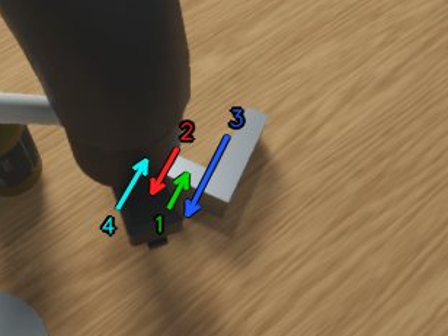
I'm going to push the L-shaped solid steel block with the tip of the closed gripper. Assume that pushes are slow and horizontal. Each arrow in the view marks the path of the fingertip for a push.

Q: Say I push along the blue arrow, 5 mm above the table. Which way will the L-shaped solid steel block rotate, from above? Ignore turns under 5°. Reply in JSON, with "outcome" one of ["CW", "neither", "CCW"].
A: {"outcome": "neither"}
